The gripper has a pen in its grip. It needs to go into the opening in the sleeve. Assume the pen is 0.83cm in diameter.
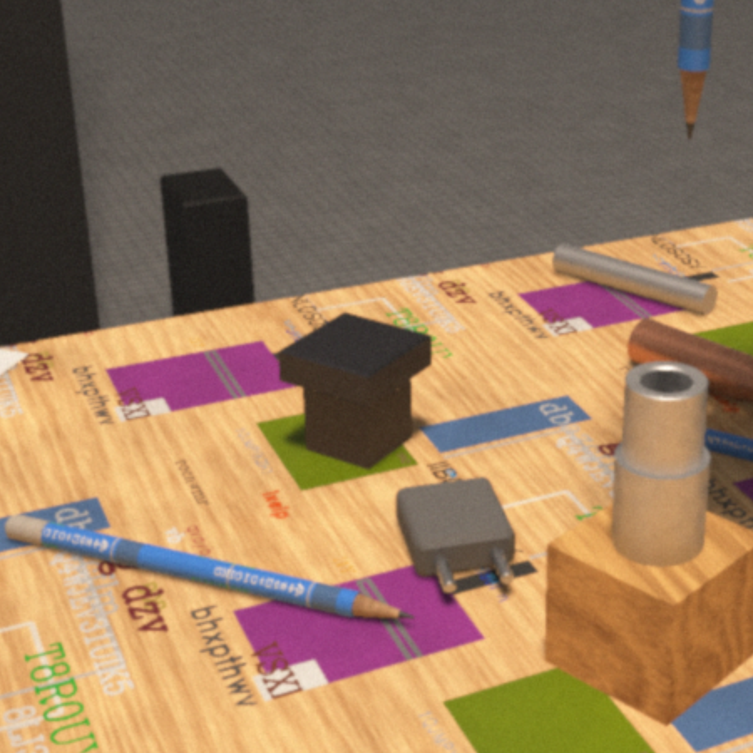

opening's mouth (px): (666,379)
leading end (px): (689,139)
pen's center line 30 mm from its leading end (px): (695,26)
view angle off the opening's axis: 63°
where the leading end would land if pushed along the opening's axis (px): (675,380)
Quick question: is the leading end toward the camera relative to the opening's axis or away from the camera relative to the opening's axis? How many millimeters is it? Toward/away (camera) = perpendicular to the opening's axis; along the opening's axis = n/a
0 mm
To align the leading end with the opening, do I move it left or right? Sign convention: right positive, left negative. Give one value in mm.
-3
